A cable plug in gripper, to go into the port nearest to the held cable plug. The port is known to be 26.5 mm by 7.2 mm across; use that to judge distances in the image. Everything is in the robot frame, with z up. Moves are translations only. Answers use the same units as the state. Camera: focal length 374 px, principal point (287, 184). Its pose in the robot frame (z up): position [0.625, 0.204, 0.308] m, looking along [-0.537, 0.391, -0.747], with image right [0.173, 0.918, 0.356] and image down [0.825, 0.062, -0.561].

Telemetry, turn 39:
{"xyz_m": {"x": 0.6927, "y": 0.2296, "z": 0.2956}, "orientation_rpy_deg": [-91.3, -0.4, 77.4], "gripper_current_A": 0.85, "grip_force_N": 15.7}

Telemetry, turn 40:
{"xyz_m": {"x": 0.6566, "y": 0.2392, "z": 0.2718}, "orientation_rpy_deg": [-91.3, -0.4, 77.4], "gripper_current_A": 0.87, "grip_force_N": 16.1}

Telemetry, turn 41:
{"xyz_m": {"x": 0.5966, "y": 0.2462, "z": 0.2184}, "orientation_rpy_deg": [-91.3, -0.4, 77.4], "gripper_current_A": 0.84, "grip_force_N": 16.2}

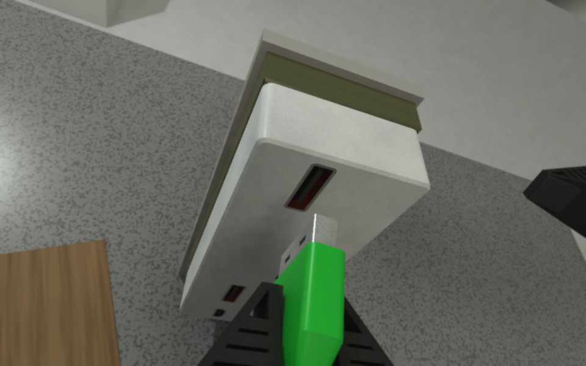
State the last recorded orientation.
[-91.3, -0.4, 77.4]

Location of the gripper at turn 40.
{"x": 0.6566, "y": 0.2392, "z": 0.2718}

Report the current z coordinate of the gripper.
0.2184 m

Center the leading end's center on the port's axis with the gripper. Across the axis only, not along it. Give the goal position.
{"x": 0.5978, "y": 0.2515, "z": 0.2069}
